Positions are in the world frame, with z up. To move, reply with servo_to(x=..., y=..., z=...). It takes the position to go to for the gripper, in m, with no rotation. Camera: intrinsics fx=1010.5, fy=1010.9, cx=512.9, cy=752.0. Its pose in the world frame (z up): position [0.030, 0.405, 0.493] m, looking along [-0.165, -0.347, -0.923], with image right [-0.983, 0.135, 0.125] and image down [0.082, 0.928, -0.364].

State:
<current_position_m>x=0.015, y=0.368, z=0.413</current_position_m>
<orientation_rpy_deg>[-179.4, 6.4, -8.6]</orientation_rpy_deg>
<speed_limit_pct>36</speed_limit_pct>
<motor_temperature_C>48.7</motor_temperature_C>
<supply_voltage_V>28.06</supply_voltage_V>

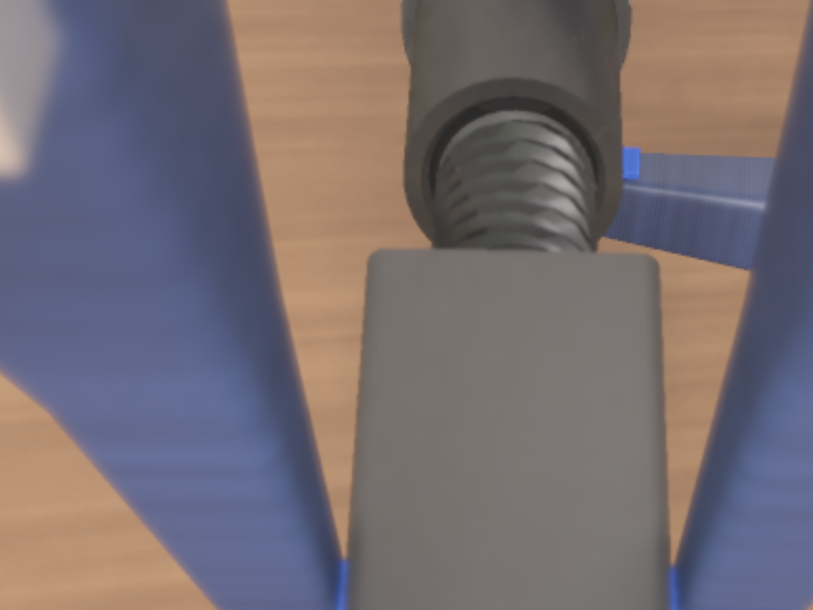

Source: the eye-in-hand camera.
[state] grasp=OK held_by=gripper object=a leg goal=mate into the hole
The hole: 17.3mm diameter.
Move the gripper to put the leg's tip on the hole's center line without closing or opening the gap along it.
servo_to(x=0.015, y=0.368, z=0.410)
